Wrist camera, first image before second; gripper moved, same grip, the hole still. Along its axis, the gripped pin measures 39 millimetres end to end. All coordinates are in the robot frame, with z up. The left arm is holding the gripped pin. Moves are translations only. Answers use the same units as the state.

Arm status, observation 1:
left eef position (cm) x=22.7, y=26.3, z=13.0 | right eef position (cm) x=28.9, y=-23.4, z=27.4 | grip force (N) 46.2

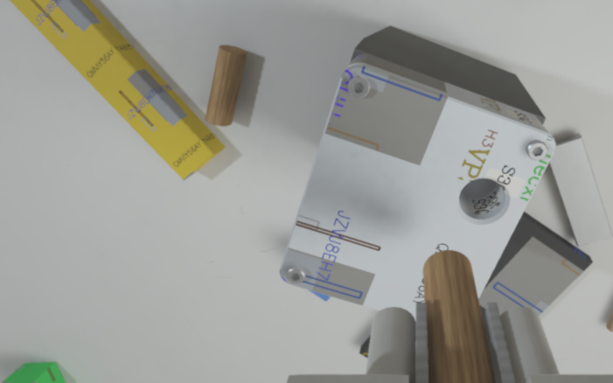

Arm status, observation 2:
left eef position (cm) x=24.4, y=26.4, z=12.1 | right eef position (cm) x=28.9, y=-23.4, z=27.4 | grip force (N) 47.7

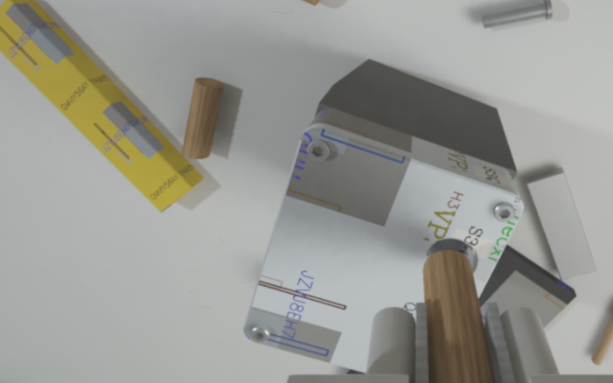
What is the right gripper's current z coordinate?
27.4 cm
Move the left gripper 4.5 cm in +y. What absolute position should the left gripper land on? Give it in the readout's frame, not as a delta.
x=24.4, y=30.9, z=12.1
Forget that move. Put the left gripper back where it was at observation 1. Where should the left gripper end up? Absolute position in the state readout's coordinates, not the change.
x=22.7, y=26.3, z=13.0
